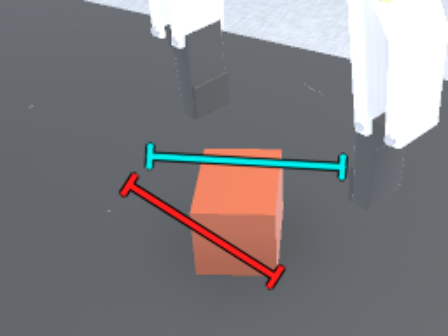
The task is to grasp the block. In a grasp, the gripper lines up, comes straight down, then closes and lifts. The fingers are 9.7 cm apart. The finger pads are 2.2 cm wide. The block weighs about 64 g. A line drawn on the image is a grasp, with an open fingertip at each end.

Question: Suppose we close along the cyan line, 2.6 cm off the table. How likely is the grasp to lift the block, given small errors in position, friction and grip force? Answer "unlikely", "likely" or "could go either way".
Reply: likely
